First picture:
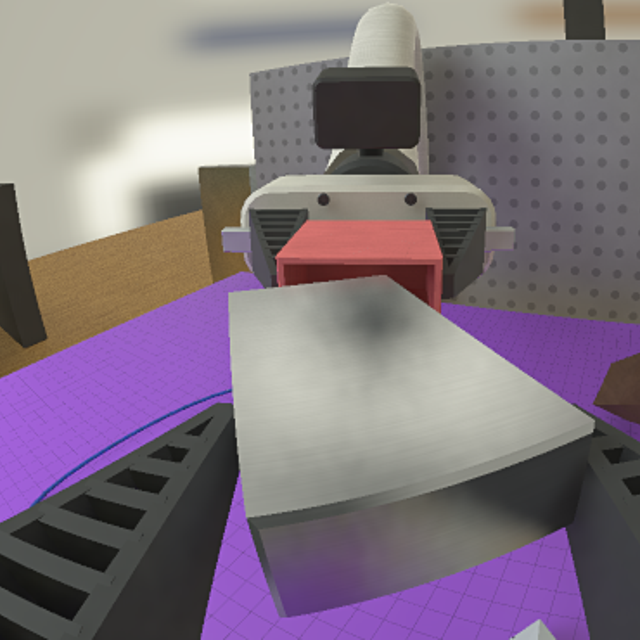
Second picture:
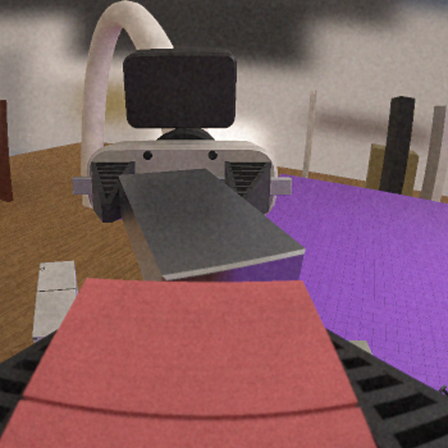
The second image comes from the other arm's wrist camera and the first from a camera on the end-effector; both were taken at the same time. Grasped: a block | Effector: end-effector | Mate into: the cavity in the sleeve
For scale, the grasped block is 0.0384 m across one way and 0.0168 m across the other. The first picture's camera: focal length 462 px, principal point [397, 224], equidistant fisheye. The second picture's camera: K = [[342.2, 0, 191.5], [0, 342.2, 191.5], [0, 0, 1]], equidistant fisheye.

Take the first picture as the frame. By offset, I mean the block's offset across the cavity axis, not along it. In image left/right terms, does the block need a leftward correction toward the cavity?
No

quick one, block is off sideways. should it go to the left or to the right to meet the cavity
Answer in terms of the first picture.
to the right

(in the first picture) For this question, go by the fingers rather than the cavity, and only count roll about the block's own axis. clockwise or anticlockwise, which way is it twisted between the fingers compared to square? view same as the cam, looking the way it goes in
anticlockwise

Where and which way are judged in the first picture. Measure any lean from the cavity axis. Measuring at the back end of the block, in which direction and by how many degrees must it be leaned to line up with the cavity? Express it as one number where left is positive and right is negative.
+18°

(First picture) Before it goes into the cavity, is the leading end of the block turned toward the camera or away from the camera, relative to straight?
away

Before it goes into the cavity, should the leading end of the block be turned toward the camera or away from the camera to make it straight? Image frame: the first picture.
toward

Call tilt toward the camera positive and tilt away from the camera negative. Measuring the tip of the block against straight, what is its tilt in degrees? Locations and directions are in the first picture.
-11°
